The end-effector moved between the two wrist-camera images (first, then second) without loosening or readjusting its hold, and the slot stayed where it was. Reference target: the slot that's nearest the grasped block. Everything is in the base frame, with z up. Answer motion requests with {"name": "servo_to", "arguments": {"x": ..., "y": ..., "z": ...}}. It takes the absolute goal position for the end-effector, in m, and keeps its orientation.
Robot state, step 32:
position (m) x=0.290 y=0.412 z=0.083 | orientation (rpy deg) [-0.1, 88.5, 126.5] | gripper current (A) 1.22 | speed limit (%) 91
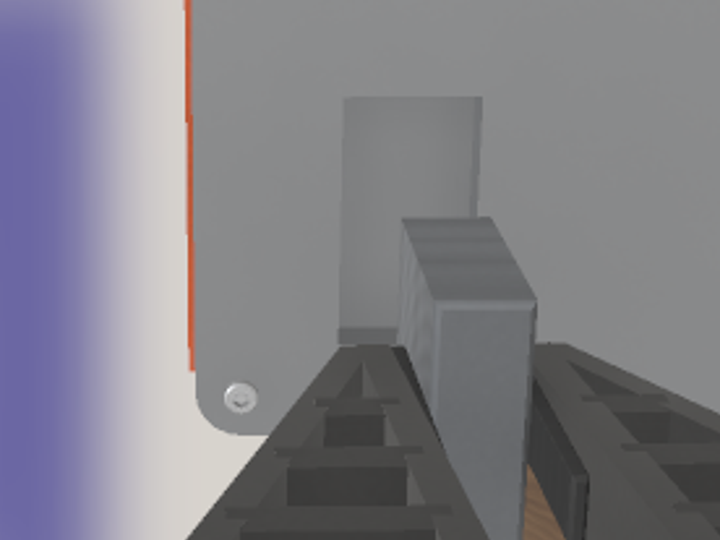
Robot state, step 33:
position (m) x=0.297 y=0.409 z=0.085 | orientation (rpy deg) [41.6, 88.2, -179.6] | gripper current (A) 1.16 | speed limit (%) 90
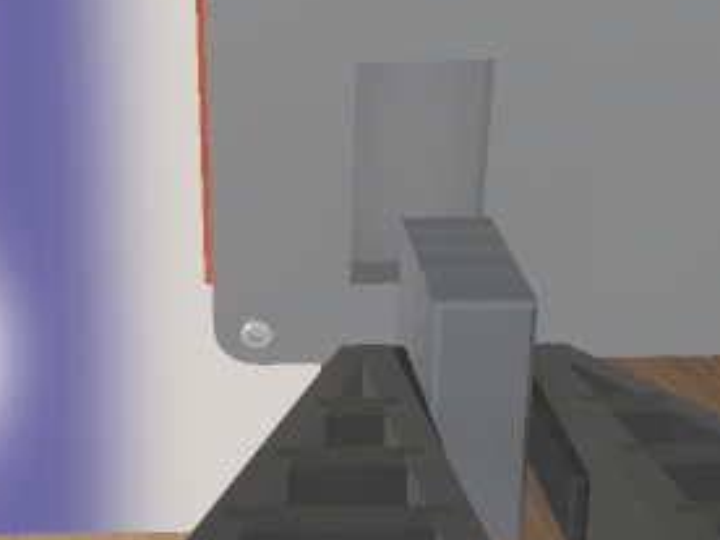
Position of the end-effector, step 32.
x=0.290 y=0.412 z=0.083
